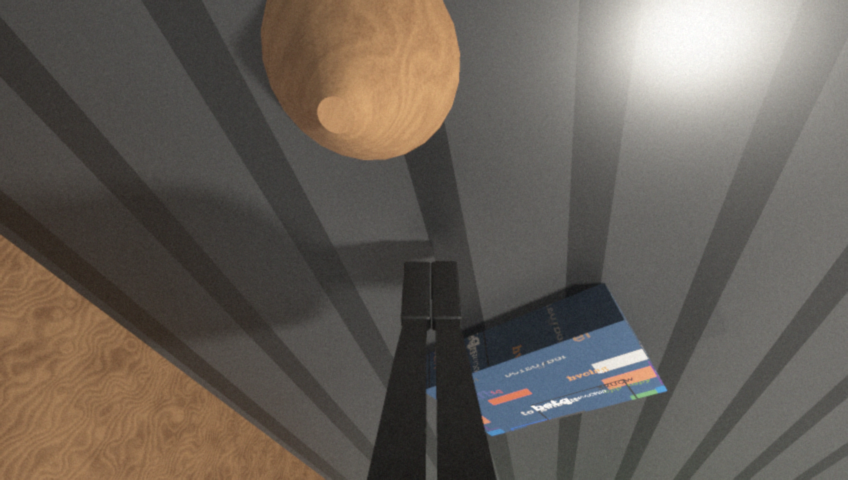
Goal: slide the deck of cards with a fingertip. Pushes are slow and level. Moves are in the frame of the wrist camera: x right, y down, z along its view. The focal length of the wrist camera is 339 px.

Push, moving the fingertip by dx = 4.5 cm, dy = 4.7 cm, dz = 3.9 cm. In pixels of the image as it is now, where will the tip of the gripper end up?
(520, 357)

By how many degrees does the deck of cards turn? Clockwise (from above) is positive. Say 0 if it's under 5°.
0
